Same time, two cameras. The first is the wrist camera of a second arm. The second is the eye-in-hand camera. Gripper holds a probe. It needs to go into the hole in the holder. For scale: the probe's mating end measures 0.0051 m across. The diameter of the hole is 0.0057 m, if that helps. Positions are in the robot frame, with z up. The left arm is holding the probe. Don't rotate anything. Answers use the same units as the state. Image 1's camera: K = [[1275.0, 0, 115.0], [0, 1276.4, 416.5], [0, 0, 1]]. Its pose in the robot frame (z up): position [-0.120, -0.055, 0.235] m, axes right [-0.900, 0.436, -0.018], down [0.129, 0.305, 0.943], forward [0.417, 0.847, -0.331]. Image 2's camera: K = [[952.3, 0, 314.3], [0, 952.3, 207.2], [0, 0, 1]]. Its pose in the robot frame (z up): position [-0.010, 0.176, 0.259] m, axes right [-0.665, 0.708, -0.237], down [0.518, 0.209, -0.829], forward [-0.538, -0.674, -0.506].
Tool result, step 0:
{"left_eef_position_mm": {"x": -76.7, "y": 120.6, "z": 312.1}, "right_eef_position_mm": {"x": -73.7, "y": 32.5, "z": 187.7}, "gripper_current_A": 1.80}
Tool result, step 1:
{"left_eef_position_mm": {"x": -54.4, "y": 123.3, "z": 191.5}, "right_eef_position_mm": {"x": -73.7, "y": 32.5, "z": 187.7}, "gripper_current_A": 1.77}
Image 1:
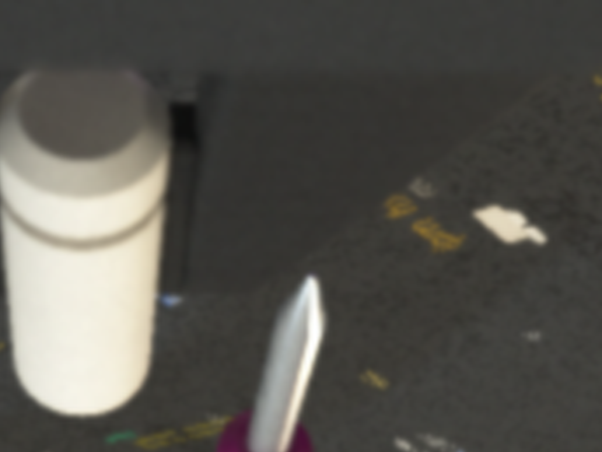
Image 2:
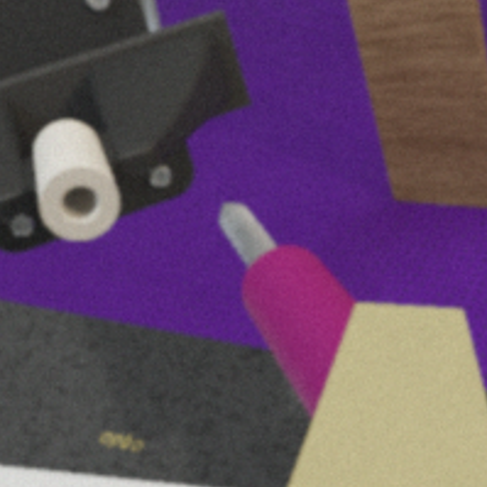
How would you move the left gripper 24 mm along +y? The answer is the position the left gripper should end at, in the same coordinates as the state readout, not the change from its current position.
{"x": -54.4, "y": 147.3, "z": 191.5}
